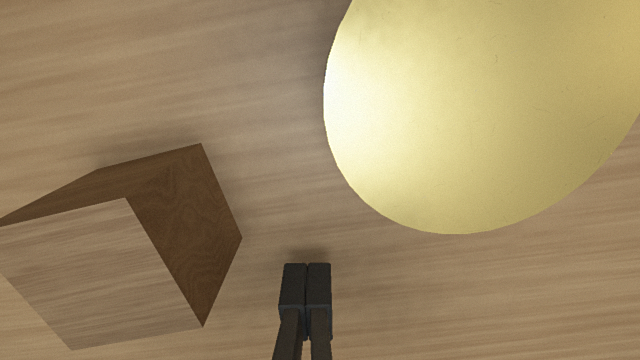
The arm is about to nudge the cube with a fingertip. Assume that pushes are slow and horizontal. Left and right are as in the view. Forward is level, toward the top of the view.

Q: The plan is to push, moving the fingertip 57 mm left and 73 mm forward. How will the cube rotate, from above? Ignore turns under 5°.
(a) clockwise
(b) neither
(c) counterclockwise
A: c

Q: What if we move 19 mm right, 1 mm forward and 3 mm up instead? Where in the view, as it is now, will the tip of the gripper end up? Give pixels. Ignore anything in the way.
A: [350, 283]

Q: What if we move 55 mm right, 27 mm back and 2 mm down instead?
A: [416, 318]
